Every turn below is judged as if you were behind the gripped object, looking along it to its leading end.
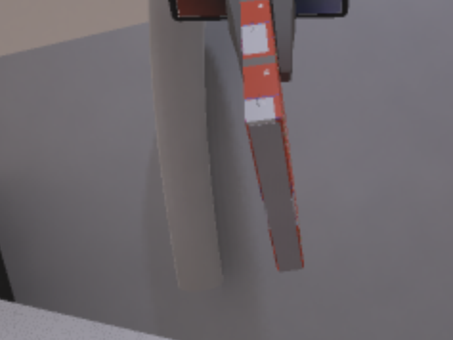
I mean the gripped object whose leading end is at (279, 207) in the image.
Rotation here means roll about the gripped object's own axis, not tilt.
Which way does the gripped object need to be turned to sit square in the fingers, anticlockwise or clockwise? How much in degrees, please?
5.7 degrees anticlockwise
